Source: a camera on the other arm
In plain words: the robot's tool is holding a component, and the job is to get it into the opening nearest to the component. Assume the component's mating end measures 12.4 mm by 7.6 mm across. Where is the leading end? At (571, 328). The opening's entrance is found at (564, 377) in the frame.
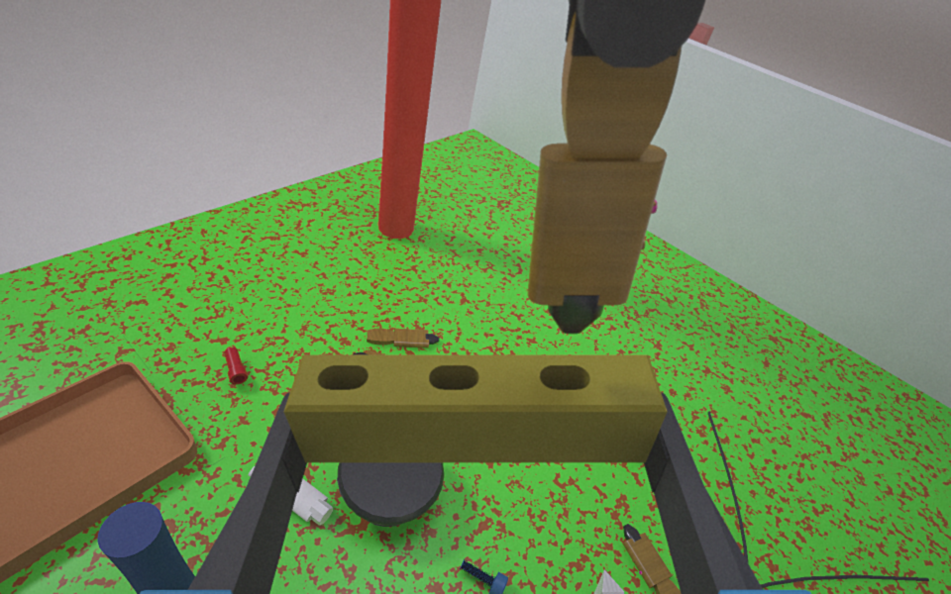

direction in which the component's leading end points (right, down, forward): [0.00, 0.74, 0.68]
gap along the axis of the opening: 14.3 mm
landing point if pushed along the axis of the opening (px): (564, 368)
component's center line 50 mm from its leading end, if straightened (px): (608, 122)
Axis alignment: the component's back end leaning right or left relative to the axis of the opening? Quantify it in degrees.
0°
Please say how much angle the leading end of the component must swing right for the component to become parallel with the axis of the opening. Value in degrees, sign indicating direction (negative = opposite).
0
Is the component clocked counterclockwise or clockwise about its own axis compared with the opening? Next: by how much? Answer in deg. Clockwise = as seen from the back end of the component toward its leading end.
0°
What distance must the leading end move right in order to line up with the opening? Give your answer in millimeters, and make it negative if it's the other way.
0.6
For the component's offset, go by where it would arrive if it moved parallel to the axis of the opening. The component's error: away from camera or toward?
Away from the camera.
